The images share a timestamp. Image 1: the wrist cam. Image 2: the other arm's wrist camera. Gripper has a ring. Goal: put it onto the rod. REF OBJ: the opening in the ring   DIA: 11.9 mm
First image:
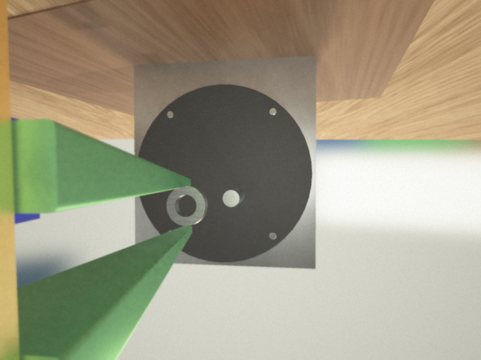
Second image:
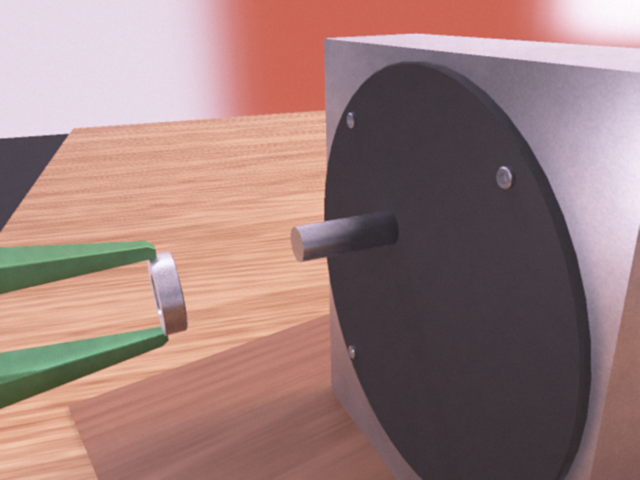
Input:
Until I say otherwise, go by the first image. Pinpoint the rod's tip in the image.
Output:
(231, 198)

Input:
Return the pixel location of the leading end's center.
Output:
(188, 205)

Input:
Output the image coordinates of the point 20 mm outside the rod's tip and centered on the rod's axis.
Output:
(225, 201)

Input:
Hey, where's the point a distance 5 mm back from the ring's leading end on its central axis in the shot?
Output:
(186, 205)

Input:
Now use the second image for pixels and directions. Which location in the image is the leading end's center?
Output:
(177, 290)

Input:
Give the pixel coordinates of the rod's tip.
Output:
(296, 244)

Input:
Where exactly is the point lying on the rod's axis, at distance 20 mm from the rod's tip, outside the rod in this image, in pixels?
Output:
(234, 256)

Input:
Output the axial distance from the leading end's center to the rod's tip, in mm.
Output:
39.8

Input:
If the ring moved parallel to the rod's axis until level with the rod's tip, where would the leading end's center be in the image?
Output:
(317, 262)

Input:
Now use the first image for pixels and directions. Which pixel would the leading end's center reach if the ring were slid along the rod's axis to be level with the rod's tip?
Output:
(206, 199)

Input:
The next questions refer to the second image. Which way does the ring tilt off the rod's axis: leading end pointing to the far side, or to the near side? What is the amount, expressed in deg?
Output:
1 deg to the near side

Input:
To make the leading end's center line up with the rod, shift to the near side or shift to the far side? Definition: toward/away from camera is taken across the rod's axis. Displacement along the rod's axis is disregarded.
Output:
Far side

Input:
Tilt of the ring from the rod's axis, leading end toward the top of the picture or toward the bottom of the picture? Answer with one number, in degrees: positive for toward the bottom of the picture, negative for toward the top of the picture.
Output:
-2

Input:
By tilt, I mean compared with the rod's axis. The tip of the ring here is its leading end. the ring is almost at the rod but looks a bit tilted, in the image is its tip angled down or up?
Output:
its tip is angled up.

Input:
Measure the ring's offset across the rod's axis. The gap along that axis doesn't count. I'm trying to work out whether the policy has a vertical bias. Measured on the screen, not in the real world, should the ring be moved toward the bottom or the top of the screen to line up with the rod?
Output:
Top

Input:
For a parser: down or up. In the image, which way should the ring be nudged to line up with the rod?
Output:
up
